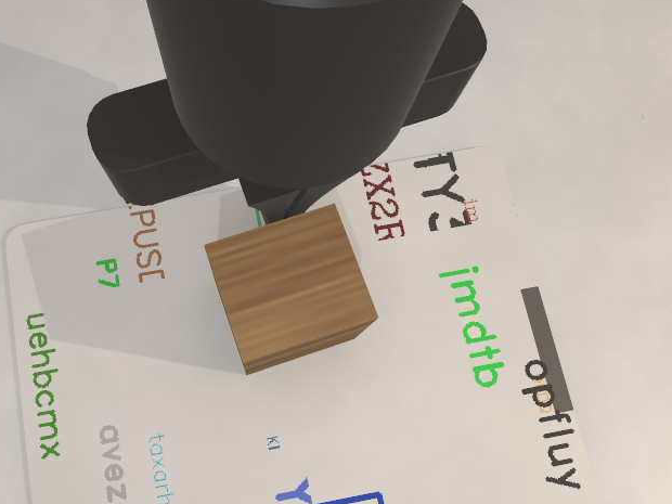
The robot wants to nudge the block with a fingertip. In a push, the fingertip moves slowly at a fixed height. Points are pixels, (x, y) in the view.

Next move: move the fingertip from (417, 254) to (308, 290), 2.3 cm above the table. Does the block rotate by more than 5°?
No
